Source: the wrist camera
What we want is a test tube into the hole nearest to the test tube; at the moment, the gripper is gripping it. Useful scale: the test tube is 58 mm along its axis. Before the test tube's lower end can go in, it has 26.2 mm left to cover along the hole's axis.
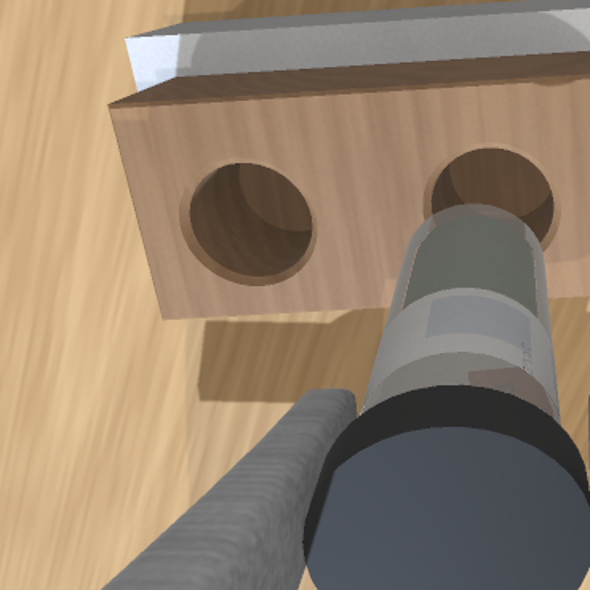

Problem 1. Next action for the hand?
Tilt the test tube's back end 5 deg left, pivoting on its tip. Then slide it straight in.
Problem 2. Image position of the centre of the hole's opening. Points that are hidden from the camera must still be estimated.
(491, 209)
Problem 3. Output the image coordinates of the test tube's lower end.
(474, 265)
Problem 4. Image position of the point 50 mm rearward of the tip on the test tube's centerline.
(456, 482)
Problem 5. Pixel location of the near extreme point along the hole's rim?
(507, 152)
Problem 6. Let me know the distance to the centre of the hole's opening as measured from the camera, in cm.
15.4 cm
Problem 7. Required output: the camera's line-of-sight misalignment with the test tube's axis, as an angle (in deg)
26 deg
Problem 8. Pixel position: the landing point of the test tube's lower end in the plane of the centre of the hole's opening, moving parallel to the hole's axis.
(490, 209)
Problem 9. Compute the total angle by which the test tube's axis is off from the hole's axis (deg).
5 deg
